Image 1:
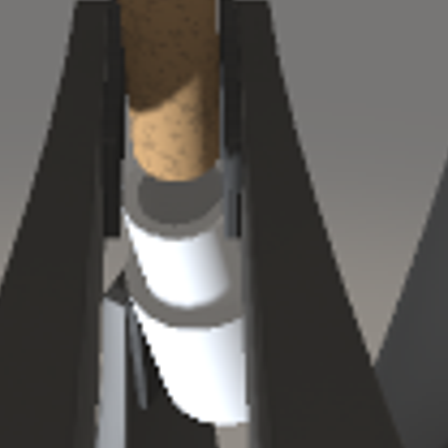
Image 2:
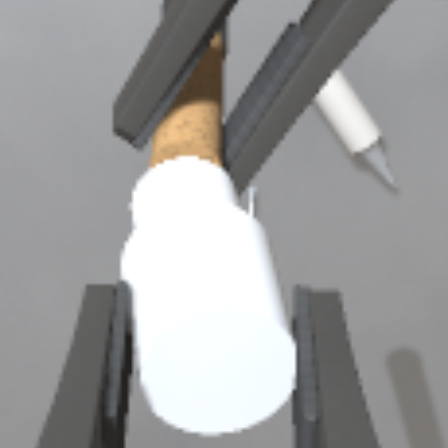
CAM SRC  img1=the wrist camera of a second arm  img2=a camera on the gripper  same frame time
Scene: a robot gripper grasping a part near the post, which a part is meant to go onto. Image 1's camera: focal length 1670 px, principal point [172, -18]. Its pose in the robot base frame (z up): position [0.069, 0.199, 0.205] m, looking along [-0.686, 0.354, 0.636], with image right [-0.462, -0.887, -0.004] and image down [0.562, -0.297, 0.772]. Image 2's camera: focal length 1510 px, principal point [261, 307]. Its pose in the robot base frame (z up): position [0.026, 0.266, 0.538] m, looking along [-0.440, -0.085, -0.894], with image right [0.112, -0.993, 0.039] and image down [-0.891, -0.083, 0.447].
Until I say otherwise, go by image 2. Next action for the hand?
Tilt the part's back end 8° left and 3° towards the camera, pivoting on its leading end. Then slide it straight on.
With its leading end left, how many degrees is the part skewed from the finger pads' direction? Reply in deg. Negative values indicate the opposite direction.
8
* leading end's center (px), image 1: [180, 189]
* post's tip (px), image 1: [177, 145]
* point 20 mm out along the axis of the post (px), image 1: [184, 247]
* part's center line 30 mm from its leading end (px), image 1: [223, 332]
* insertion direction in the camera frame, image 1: [-0.04, -0.69, -0.72]
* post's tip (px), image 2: [185, 174]
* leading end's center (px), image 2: [184, 202]
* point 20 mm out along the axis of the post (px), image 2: [181, 248]
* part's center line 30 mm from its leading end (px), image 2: [212, 337]
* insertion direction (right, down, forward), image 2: [-0.01, -0.55, 0.83]
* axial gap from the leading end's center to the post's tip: 8.2 mm
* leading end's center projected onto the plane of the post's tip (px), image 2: [185, 173]
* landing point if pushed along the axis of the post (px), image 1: [177, 145]
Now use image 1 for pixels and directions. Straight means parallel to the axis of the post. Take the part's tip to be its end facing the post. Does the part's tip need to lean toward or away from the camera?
It needs to lean toward the camera.
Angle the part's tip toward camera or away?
toward
